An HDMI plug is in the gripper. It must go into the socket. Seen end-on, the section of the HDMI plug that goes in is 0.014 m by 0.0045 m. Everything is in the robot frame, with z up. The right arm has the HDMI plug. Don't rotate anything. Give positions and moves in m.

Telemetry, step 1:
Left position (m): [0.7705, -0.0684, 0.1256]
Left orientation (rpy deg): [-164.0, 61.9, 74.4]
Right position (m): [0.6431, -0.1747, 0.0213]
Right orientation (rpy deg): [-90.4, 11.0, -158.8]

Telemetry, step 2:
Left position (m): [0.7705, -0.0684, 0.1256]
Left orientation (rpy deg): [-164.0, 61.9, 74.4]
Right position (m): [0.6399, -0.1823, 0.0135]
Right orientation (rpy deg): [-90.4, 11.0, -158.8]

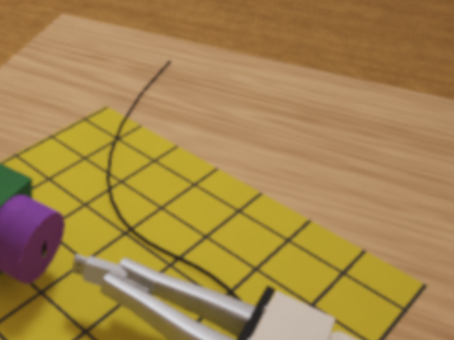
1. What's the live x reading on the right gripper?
0.6399 m

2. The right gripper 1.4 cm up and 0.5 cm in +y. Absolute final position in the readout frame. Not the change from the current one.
[0.6399, -0.1773, 0.0275]
